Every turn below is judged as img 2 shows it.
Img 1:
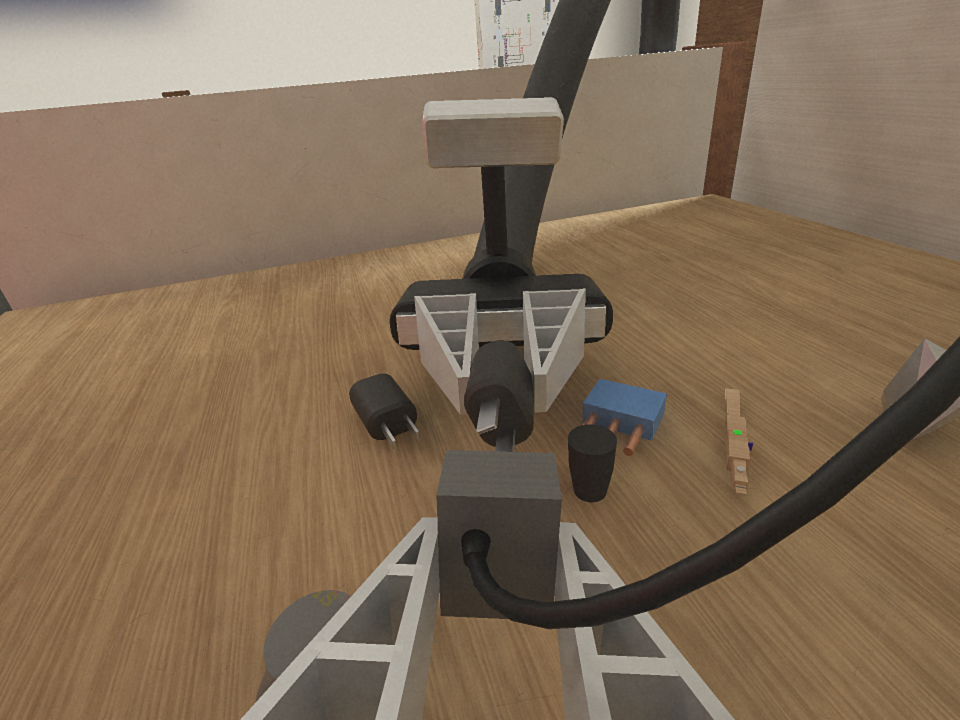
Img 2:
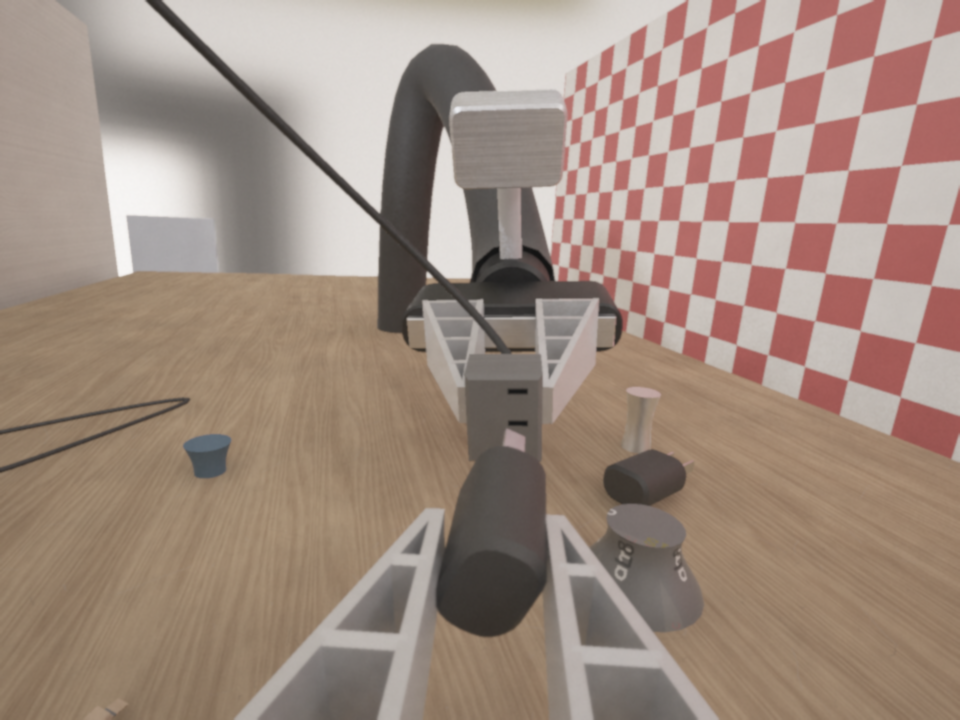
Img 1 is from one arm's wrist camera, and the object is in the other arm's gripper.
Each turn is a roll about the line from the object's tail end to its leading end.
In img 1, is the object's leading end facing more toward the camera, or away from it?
Toward

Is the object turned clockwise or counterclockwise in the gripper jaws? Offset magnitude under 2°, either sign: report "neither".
Clockwise

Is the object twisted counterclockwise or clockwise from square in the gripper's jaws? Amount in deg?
22.9° clockwise
